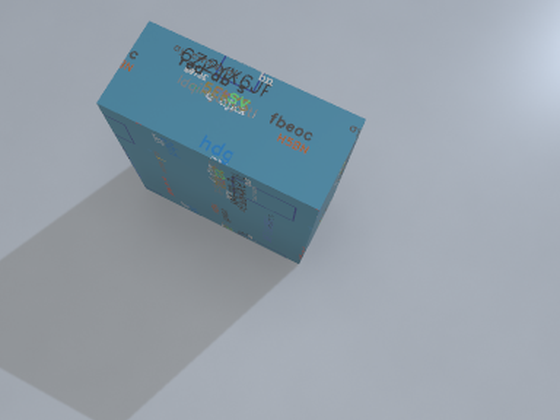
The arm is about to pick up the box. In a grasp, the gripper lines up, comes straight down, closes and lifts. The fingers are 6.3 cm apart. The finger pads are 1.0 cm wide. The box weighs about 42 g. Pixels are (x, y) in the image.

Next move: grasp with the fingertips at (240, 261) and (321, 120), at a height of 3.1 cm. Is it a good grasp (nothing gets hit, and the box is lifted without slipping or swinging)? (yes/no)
yes
